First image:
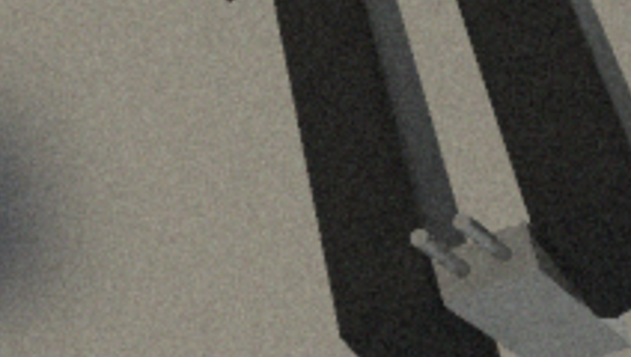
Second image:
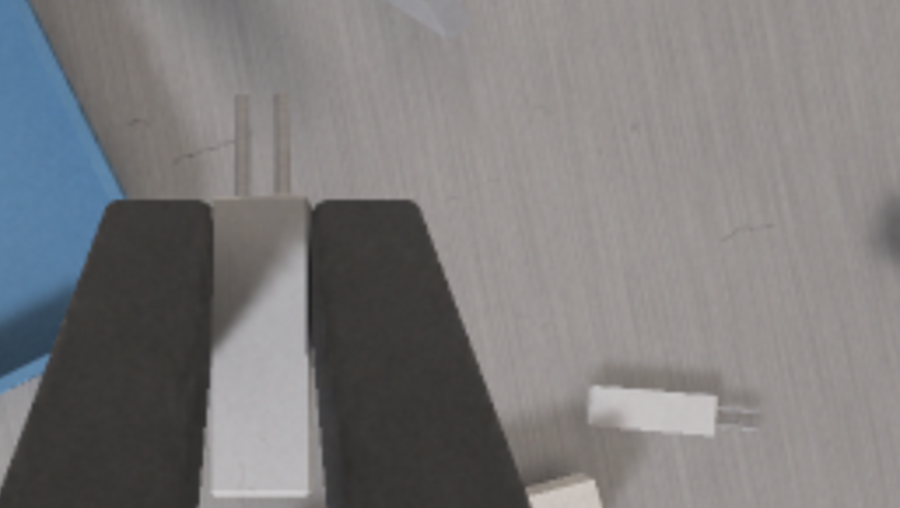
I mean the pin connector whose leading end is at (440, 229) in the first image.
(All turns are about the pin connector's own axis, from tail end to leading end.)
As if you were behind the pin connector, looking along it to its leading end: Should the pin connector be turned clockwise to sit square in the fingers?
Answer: yes

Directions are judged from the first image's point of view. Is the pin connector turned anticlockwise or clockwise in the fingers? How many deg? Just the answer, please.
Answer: clockwise, 7°

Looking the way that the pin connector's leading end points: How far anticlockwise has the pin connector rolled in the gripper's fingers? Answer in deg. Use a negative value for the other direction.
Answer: 7
